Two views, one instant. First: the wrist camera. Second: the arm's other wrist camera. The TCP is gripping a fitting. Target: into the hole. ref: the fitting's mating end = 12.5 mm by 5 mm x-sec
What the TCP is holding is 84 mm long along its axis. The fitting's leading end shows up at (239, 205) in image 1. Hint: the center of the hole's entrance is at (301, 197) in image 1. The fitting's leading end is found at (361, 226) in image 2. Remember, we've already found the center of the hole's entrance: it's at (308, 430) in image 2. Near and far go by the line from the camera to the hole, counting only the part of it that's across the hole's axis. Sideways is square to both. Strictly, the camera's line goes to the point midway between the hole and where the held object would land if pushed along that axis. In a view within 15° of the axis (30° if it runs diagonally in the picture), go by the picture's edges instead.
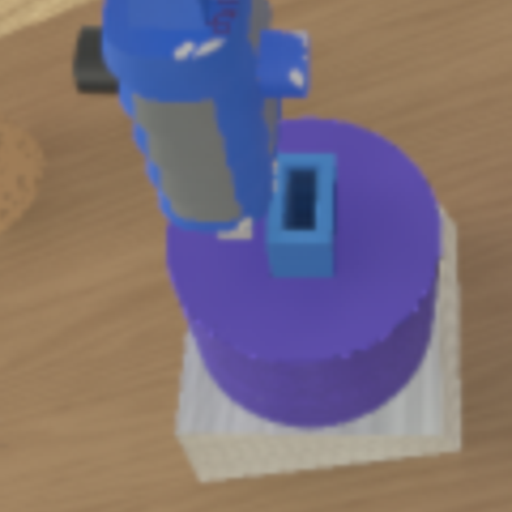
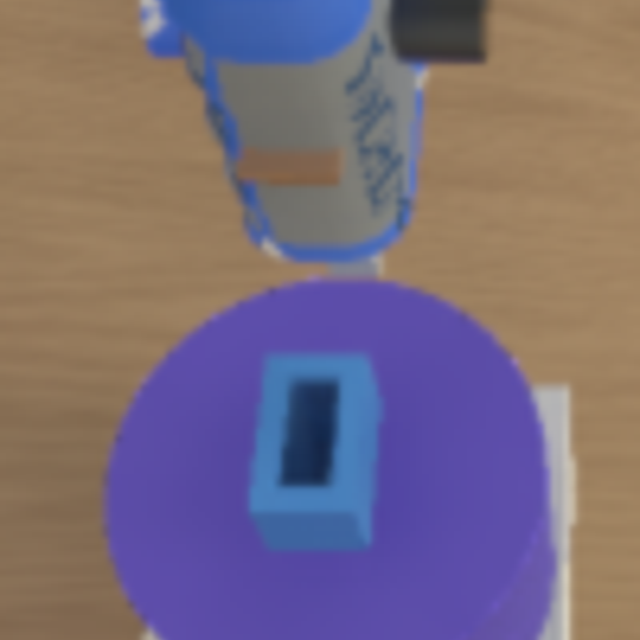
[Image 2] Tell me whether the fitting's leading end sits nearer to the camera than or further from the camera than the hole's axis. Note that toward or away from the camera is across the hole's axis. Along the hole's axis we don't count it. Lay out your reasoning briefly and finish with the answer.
Image 2: leading end at (361, 226), hole at (308, 430)
Image 1: leading end at (239, 205), hole at (301, 197)
Let g be the gap along the axis, d the offset away from image 2's camera, and s the offset to the right in image 2
s ≈ 12.4 mm
In image 2 it looks 18.0 mm out along the axis: 0.4 g + 0.91 d - 0.07 s = 18.0
In image 1 it looks -0.1 mm out along the axis: 0.49 g - 0.85 d - 0.18 s = -0.1
Solving: g = 22.9 mm, d = 10.7 mm
So: Further

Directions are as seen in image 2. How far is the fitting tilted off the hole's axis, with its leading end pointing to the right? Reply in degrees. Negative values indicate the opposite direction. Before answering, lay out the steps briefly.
Leading end at (361, 226)
30 mm back along its center line: (322, 67)
If it were straight, that would be at (319, 68)
The difference has a component of 3.4 px to the right
At about 11.03 px/mm, that's 3.4 / 11.03 = 0.3 mm
Its tail end leans asin(0.3 / 30) = 1° that way, so its leading end points to the left
So: -1

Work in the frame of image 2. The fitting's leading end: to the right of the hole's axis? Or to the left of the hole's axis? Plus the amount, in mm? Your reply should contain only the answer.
12.4 mm right
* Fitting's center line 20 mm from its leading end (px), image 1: (222, 139)
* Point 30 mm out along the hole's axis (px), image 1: (289, 106)
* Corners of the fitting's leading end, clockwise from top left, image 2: (344, 177), (388, 178), (378, 275), (333, 274)
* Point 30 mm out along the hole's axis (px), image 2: (262, 318)
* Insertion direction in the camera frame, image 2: [-0.02, 0.50, 0.87]
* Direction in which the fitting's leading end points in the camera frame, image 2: [-0.03, 0.50, 0.86]
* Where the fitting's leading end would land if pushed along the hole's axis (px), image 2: (385, 317)
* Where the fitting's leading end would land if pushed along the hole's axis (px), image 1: (253, 267)
